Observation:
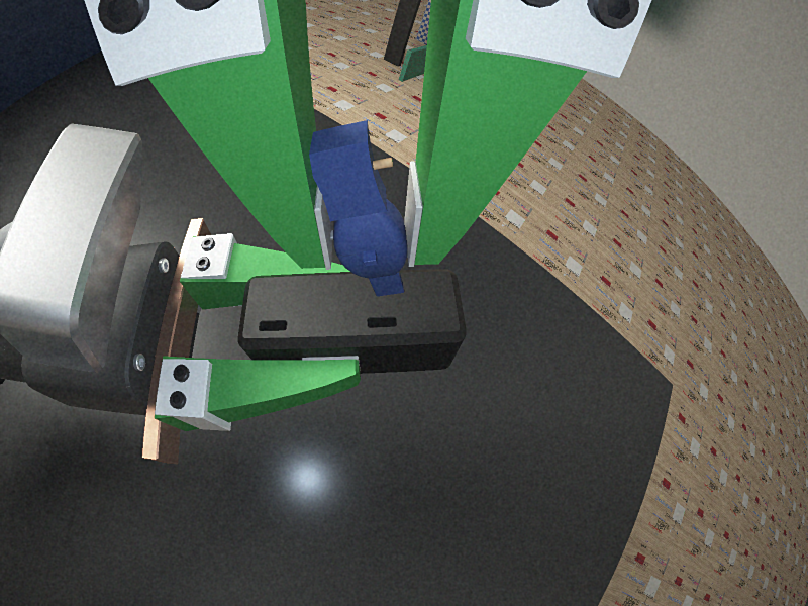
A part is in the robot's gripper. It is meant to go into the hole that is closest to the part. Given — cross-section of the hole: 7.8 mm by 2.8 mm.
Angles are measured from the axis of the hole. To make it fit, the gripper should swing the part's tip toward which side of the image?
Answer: Left
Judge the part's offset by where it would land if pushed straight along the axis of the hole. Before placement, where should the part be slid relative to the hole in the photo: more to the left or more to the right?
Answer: It should be slid more to the left.
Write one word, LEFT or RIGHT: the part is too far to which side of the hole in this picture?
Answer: RIGHT
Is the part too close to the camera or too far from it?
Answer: Too far
